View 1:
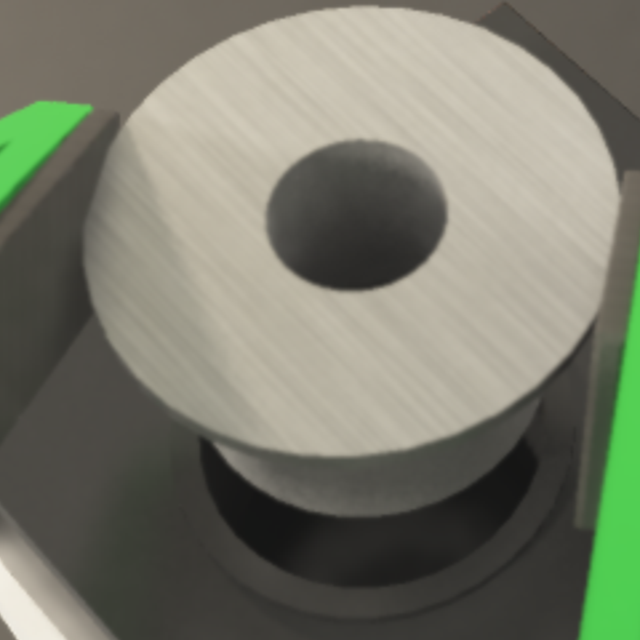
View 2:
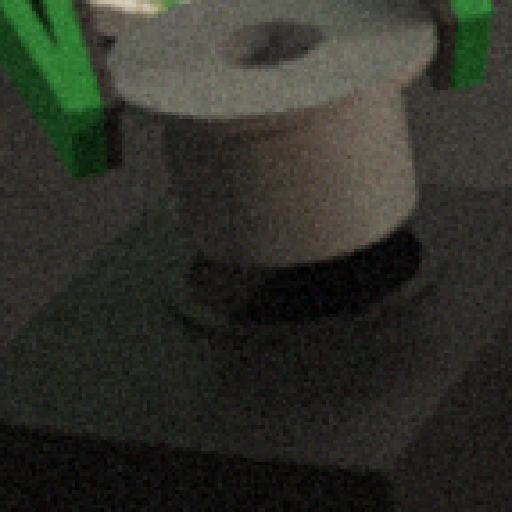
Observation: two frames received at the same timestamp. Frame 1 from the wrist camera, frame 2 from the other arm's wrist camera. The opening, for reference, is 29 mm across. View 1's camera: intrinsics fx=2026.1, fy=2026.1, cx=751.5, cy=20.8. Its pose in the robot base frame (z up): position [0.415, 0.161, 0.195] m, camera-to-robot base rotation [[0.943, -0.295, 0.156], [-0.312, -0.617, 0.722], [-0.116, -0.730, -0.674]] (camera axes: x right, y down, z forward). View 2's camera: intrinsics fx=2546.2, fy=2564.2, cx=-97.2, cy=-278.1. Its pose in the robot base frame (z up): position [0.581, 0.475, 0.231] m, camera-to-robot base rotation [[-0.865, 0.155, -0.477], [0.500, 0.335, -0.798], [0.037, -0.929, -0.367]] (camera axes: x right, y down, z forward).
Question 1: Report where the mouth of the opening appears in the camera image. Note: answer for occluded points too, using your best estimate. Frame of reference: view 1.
[374, 421]
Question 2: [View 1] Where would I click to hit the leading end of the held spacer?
[373, 351]
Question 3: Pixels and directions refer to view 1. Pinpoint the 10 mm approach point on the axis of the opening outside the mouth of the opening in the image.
[367, 369]
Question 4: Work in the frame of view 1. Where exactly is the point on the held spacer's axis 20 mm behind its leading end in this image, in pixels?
[358, 221]
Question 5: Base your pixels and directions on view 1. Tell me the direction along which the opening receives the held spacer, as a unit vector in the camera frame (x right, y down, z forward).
[-0.09, 0.59, 0.81]
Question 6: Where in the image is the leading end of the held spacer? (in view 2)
[295, 205]
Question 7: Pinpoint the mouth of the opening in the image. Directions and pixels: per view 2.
[303, 265]
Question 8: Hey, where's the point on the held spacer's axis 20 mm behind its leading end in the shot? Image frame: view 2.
[268, 51]
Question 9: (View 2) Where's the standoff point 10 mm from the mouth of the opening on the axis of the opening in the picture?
[289, 189]
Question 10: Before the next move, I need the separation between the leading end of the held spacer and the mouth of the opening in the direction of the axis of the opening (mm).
8.8 mm
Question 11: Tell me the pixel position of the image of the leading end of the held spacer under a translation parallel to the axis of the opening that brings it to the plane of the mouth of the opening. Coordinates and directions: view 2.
[307, 273]
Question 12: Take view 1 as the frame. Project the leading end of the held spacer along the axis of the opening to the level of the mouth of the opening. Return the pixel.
[379, 398]
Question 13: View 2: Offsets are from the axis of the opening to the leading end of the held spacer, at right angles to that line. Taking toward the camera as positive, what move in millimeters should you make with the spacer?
-2.1 mm
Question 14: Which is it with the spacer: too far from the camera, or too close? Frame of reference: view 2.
Too close to the camera, 2.1 mm.
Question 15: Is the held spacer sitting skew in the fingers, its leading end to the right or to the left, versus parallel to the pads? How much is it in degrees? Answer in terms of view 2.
0°
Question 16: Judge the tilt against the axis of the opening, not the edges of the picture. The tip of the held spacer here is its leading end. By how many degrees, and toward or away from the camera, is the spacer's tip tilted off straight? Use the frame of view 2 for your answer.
2 degrees, away from the camera.
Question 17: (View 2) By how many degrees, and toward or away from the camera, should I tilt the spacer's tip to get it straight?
2 degrees, toward the camera.
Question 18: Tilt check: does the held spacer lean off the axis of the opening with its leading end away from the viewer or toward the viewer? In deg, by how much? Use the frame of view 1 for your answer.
toward, 2°
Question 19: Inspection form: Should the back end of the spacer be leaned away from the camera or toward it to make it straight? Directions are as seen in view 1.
The back end should be leaned 2° toward the camera.
